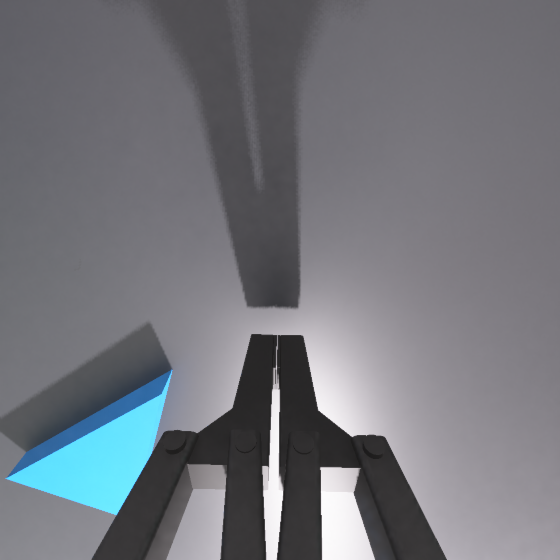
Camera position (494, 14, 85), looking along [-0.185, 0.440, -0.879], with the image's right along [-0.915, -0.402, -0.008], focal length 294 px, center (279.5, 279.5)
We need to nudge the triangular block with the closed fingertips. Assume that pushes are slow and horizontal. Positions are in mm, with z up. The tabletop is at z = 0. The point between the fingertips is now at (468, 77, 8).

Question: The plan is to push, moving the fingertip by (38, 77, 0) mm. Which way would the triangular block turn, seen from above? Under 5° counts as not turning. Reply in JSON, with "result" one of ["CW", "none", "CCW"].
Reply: {"result": "CCW"}

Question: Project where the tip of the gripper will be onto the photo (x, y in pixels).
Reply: (127, 443)
